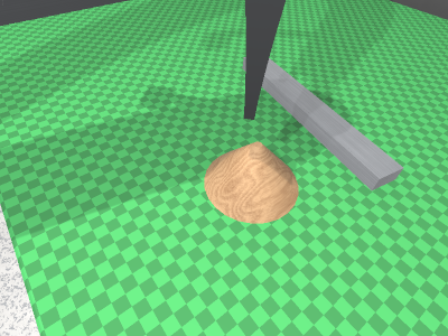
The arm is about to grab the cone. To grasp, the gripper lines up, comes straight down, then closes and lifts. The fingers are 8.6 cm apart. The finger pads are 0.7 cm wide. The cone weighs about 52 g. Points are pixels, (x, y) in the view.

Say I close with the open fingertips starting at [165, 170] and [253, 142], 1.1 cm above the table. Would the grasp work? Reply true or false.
false
